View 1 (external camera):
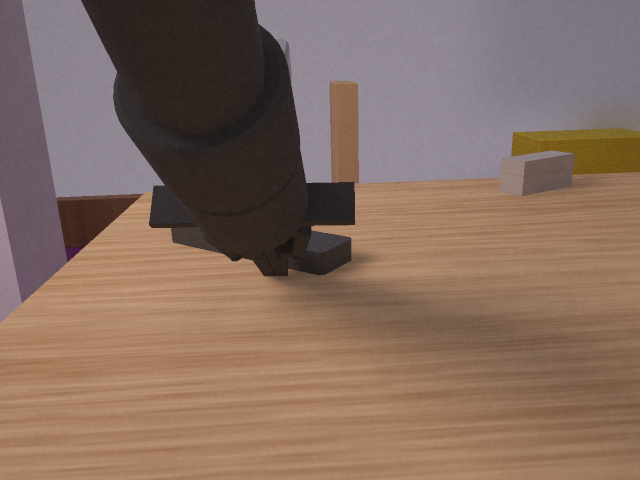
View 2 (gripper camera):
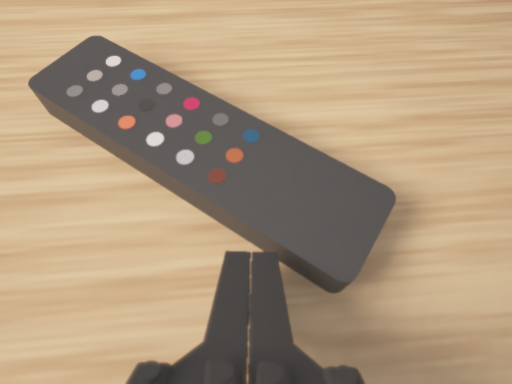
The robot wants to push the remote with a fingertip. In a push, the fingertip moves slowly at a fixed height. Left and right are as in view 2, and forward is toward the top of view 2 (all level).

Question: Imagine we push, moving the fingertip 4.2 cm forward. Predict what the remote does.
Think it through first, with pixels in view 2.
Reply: The push goes from (250, 279) to (252, 178).
In view 2, it goes mostly up.
The center of mass is at (198, 146).
The push's line passes right of the center of mass.
Pushing up, right of the center of mass, turns it counterclockwise.
Answer: It slides, and turns counterclockwise by about 20° (seen from above).
